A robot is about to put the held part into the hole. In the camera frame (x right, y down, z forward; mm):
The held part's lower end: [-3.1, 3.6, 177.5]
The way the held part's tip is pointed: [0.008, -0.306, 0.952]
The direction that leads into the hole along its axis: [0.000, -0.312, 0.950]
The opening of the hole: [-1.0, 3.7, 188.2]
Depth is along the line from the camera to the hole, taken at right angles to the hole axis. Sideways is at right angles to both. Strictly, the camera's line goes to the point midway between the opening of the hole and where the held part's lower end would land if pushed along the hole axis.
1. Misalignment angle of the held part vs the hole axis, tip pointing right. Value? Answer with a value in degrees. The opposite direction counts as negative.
0
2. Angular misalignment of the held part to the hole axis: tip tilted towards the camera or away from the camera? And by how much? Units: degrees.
0 degrees
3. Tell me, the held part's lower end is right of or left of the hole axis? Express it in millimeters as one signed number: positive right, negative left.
-2.2
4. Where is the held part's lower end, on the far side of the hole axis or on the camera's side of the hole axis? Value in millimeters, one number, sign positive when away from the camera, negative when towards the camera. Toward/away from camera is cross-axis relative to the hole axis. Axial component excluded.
-3.4
